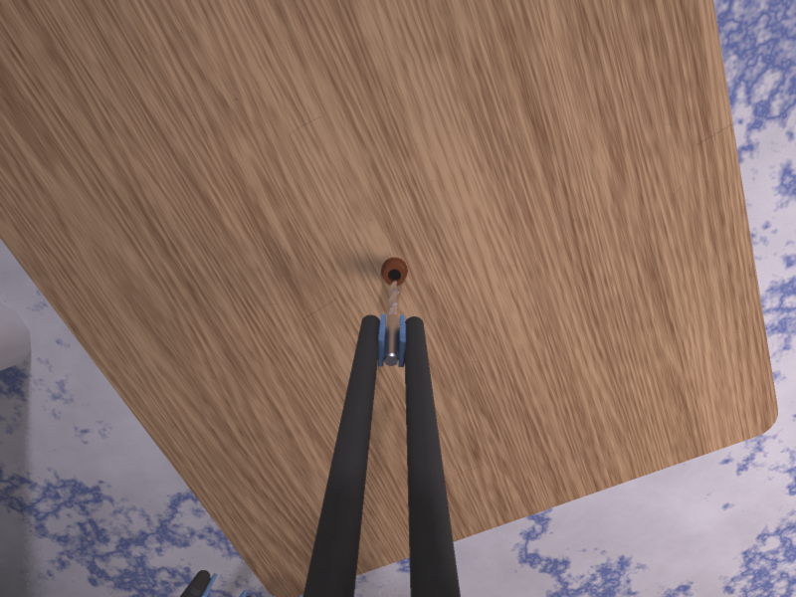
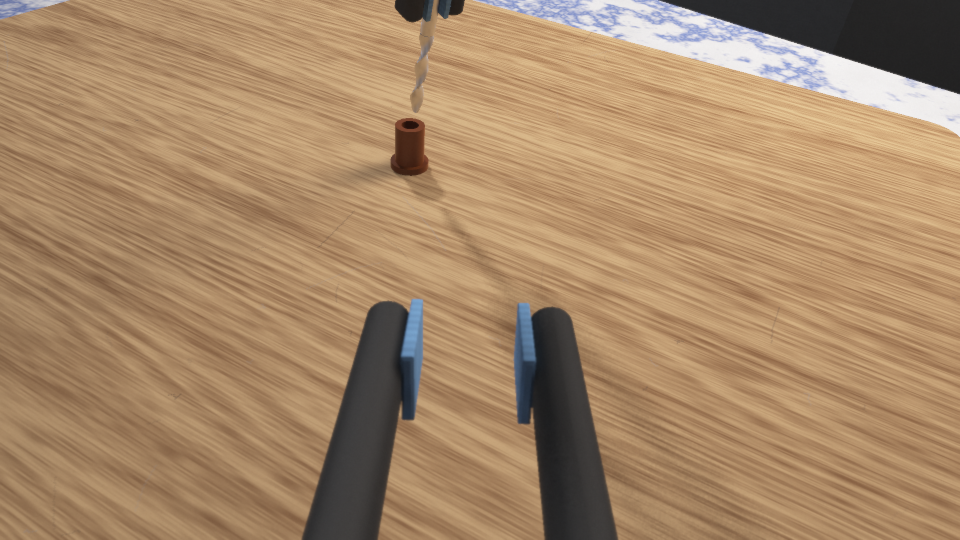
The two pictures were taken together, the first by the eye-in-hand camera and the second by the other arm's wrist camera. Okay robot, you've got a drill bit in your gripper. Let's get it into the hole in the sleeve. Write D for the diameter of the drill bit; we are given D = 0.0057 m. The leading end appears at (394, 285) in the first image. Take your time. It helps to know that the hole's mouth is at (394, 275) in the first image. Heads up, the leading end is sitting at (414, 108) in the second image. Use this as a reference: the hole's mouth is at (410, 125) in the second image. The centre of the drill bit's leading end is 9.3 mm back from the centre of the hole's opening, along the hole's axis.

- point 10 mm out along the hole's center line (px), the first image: (394, 278)
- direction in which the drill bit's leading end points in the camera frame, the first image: [0.00, -0.46, 0.89]
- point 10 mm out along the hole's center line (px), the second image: (410, 103)
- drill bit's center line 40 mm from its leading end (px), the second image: (428, 23)
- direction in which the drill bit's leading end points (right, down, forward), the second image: [-0.20, 0.63, 0.75]
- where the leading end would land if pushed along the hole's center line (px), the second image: (414, 128)
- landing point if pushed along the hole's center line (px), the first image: (394, 281)

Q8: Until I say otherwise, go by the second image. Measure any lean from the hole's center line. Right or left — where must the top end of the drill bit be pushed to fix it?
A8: It must be pushed to the left.

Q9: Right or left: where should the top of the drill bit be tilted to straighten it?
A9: left

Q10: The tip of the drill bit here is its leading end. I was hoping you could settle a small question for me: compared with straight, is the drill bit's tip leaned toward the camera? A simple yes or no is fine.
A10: No

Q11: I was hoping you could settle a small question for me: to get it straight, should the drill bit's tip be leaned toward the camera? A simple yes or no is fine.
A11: Yes

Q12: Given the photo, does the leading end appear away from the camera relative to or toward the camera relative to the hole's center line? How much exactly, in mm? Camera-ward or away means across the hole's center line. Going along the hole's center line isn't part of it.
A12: toward, 3 mm

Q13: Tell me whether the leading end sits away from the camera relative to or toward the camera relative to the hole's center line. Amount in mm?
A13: toward, 3 mm
